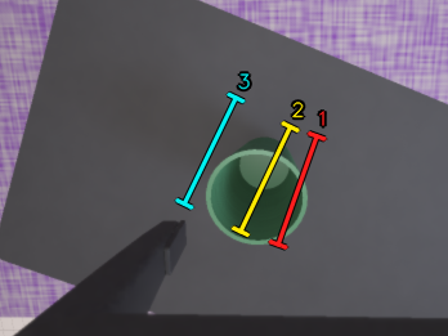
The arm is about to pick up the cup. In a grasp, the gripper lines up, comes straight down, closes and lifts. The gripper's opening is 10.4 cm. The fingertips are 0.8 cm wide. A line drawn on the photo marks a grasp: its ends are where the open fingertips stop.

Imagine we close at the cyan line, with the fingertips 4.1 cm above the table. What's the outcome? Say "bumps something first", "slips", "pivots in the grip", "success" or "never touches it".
never touches it
